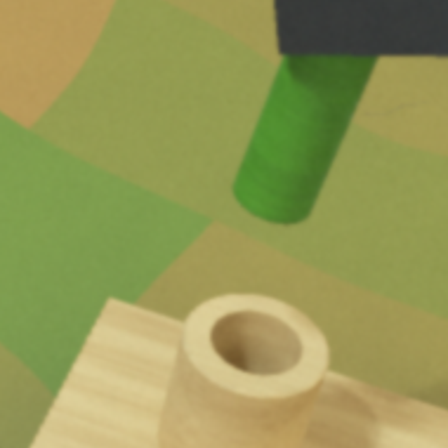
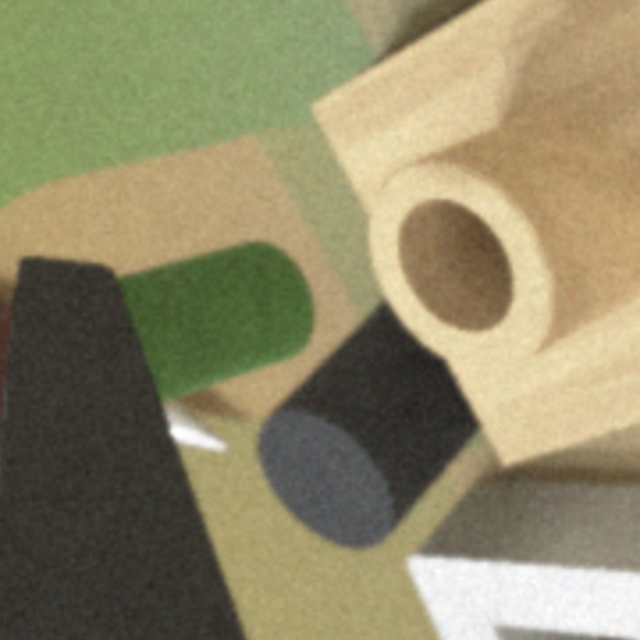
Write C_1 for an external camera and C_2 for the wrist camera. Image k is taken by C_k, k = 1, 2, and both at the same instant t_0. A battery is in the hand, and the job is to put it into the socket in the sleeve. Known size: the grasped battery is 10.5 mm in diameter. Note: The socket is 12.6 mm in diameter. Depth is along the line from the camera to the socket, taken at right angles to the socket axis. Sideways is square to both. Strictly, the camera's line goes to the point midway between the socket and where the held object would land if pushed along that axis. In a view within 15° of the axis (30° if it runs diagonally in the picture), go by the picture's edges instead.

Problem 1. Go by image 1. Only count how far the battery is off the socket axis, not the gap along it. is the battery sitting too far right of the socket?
no
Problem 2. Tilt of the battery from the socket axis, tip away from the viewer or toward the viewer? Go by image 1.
toward
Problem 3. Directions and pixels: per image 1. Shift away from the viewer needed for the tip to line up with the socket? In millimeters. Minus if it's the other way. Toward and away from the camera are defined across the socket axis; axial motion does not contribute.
-4
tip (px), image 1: [271, 200]
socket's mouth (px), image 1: [256, 342]
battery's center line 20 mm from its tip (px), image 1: [327, 64]
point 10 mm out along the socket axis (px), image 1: [273, 285]
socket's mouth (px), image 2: [454, 265]
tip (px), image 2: [269, 299]
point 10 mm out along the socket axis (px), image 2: [386, 297]
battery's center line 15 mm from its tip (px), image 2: [154, 334]
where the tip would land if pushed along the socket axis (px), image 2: [406, 237]
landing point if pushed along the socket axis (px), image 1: [238, 315]
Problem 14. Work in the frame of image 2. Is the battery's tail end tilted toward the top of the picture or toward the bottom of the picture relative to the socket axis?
up
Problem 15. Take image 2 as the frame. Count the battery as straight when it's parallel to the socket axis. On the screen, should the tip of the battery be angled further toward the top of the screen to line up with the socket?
Yes
